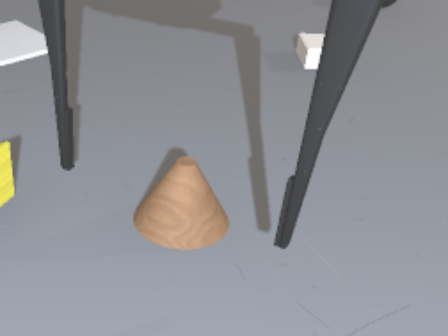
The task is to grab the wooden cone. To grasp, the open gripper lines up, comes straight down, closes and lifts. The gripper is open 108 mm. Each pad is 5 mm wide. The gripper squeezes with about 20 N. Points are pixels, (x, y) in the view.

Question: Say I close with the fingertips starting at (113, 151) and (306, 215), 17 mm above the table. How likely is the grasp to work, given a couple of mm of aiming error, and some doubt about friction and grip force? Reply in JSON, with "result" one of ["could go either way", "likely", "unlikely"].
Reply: {"result": "unlikely"}
